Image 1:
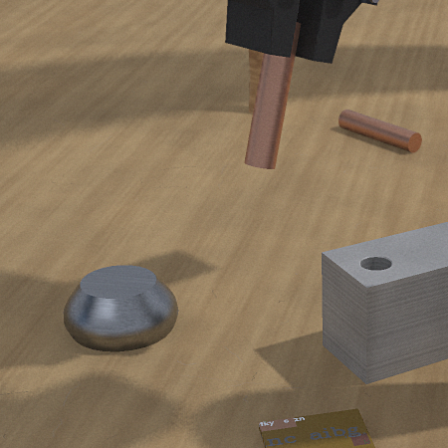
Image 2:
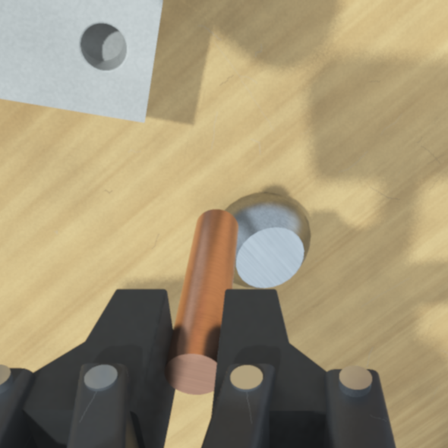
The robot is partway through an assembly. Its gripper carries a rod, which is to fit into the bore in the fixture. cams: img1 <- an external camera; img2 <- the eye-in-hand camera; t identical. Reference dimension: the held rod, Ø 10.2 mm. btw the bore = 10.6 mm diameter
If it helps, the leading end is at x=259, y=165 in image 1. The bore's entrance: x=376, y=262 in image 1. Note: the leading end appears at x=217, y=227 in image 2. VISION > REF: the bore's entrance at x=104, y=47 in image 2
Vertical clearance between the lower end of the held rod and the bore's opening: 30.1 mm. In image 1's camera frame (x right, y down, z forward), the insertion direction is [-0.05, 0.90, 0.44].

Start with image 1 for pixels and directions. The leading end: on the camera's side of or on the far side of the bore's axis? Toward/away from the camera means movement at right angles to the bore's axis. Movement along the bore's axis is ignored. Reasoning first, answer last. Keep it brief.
Image 1: leading end at x=259, y=165, bore at x=376, y=262
Image 2: leading end at x=217, y=227, bore at x=104, y=47
Let g be the gap along the axis, d the offset away from image 1's camera, and s the offset to the right in image 1
s ≈ -37.9 mm
In image 1 it looks 31.6 mm out along the axis: 0.9 g + 0.44 d + 0.02 s = 31.6
In image 2 it looks 15.0 mm across the axis (right is positive): -0.76 d - 0.65 s = 15.0
Solving: g = 29.8 mm, d = 12.7 mm
So: Far side

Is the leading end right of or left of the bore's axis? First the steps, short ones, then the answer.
Leading end at x=259, y=165, bore at x=376, y=262
Gap along the axis ≈ 30.1 mm
Pushed straight in, it lands at x=262, y=248
Its miss has a component of 113.2 px left
Scale that way ≈ 2.99 px/mm
Offset = 113.2 / 2.99 = 37.9 mm
So: Left

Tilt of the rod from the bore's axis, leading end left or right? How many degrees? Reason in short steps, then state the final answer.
Leading end at x=259, y=165
30 mm back along its center line: x=275, y=75
If it were straight, that would be at x=256, y=77
The difference has a component of 18.2 px right
At about 3.16 px/mm, that's 18.2 / 3.16 = 5.8 mm
Its tail end leans asin(5.8 / 30) = 11° that way, so its leading end points left
So: Left, 11°

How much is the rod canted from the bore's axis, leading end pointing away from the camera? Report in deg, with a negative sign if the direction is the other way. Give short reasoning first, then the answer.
If it were straight, the rod would be seen about 68° from end-on
It's seen about 82° from end-on
Its tail end leans 82 - 68 = 14° away from the camera, so its leading end points towards the camera
So: -14
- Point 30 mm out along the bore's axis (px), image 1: x=376, y=179
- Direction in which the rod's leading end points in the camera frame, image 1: [-0.21, 0.96, 0.19]
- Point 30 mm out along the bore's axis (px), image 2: x=113, y=83
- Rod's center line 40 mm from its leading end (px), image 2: x=199, y=343
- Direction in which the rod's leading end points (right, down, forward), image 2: [0.01, -0.62, 0.79]
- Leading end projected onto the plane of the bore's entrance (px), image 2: x=194, y=176
